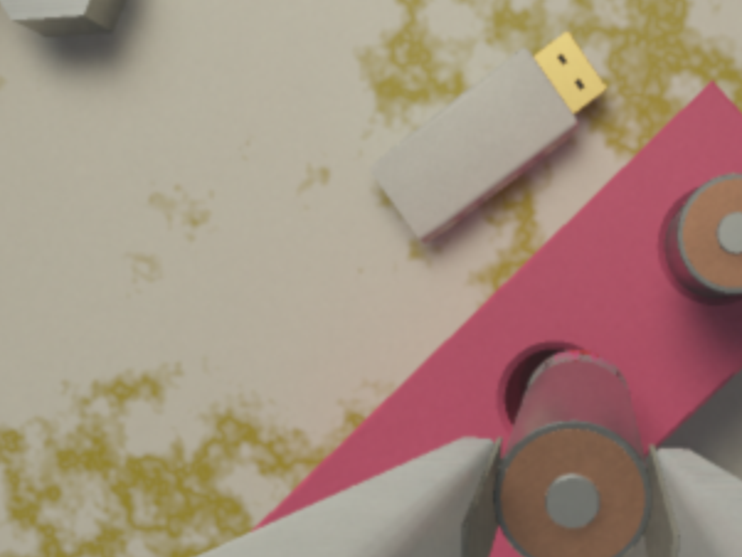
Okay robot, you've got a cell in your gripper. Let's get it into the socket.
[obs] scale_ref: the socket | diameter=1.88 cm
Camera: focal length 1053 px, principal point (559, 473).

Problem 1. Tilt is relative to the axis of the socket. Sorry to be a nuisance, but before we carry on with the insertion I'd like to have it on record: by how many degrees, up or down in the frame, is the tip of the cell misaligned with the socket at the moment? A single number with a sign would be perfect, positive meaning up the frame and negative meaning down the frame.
+5.3°
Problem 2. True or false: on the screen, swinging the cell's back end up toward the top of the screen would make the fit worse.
False
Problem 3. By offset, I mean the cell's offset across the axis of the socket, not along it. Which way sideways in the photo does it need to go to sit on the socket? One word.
left
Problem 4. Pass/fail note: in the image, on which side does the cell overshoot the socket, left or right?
Right
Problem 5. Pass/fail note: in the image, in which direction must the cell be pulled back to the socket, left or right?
Left
